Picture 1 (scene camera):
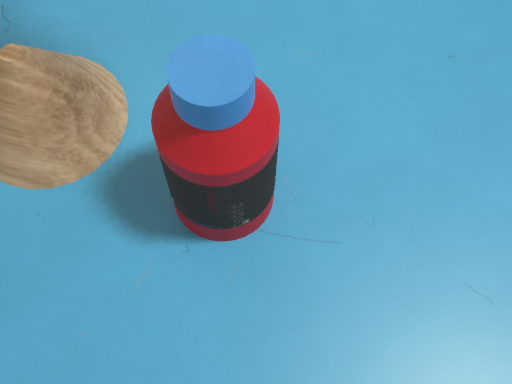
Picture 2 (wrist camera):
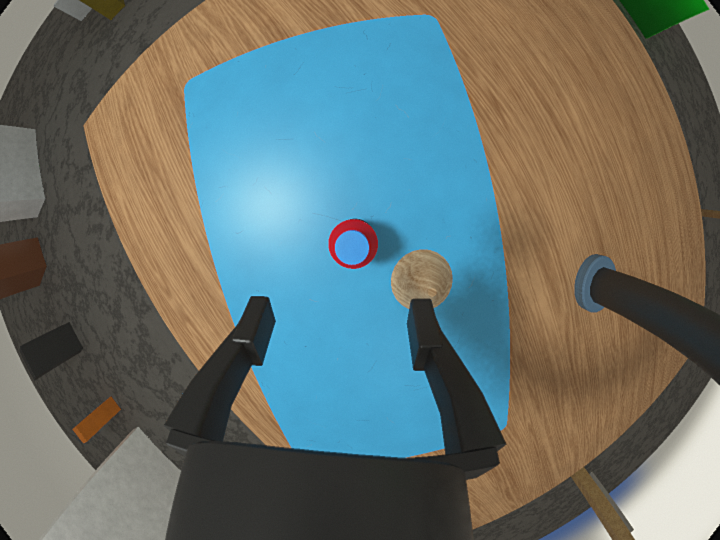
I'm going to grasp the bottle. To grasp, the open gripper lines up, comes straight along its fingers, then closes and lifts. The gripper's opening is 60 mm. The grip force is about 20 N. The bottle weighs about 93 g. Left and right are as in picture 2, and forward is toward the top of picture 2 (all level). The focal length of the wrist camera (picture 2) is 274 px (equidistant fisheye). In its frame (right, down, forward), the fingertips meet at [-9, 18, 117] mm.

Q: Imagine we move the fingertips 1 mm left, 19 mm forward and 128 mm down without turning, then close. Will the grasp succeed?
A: Yes.

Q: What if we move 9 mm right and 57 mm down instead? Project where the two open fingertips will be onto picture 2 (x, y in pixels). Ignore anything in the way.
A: [314, 280] and [408, 281]

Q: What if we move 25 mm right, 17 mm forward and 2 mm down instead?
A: [327, 271] and [464, 272]

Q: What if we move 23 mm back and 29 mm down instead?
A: [292, 331] and [398, 333]

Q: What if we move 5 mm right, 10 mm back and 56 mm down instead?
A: [308, 294] and [402, 296]

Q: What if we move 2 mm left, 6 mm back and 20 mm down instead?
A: [282, 306] and [397, 308]

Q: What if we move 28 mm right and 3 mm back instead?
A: [333, 316] and [466, 316]

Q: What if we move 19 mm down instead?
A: [284, 297] and [402, 299]

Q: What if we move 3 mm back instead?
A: [273, 316] and [407, 318]
